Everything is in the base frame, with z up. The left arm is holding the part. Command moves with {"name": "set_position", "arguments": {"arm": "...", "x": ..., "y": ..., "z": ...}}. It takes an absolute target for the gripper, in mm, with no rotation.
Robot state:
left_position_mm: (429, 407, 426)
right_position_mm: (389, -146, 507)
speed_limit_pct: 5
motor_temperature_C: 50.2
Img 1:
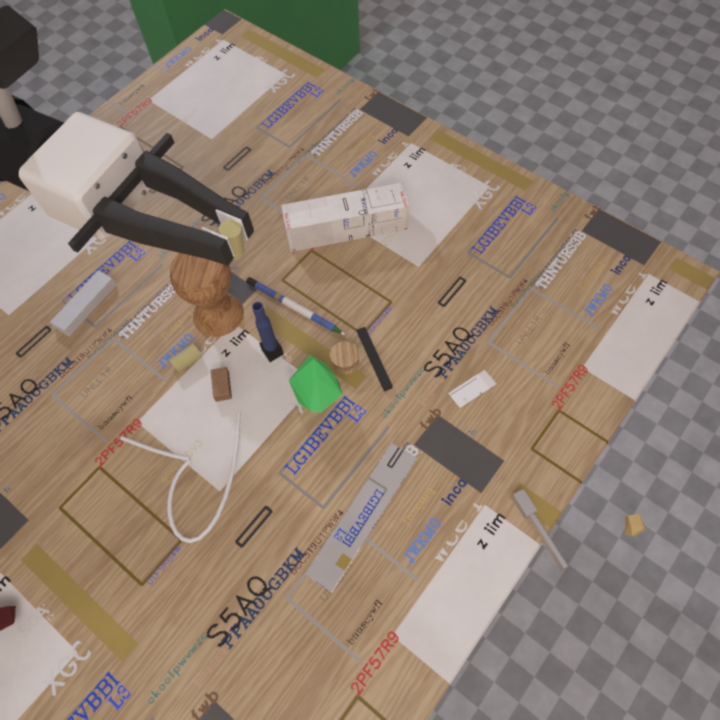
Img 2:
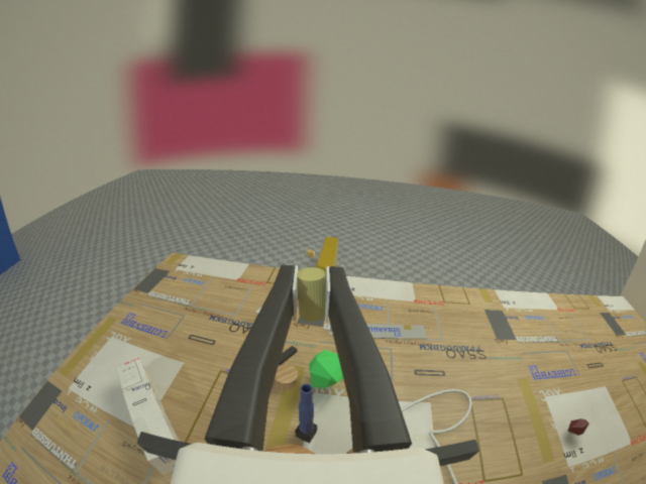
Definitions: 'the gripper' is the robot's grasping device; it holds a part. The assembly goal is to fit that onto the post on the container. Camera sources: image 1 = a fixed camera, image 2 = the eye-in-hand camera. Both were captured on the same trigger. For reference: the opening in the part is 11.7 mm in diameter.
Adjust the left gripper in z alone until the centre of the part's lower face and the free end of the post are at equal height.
{"name": "set_position", "arguments": {"arm": "left", "x": 429, "y": 407, "z": 339}}
